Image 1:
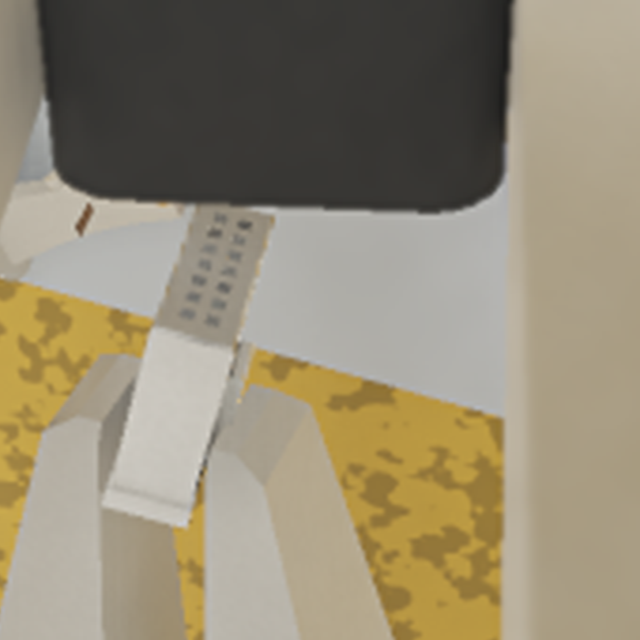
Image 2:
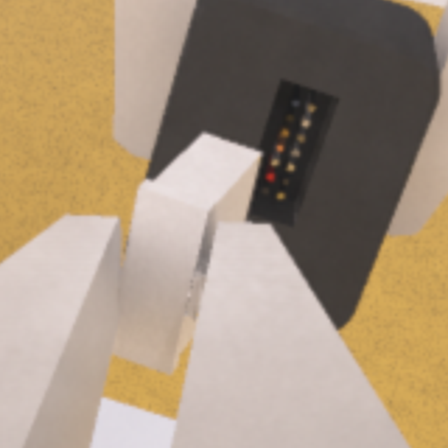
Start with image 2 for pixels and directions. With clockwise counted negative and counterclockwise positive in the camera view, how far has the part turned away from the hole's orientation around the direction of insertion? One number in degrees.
+4°
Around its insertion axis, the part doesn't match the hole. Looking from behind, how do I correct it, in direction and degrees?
Clockwise by 4°
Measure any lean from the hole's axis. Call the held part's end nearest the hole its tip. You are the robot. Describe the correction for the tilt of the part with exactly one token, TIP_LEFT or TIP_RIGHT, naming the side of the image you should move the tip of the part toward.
TIP_LEFT
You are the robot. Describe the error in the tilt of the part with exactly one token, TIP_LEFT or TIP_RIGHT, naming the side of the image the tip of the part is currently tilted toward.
TIP_RIGHT
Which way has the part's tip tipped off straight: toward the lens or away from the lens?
Away from the lens, by 2°.
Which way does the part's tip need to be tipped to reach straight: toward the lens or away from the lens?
Toward the lens, by 2°.
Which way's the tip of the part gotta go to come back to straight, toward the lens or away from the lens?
Toward
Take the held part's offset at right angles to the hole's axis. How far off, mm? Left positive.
7.1 mm
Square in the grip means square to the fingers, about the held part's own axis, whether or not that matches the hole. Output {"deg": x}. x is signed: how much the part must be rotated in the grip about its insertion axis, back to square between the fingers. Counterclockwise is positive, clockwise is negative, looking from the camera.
{"deg": 12}
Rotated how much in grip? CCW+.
-12°
